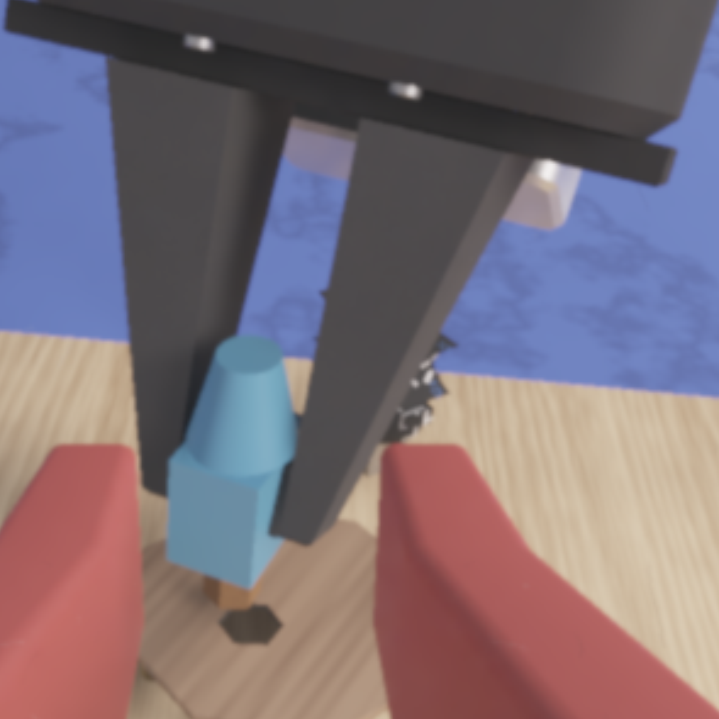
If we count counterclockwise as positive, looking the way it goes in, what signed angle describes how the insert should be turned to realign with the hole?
-6°
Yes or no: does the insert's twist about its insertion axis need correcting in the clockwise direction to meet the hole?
Yes
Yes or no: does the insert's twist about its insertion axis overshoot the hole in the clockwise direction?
No
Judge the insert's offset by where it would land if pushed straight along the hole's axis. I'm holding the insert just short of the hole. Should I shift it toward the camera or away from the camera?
I should shift it toward the camera.
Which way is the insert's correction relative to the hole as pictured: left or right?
Right
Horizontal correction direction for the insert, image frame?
right
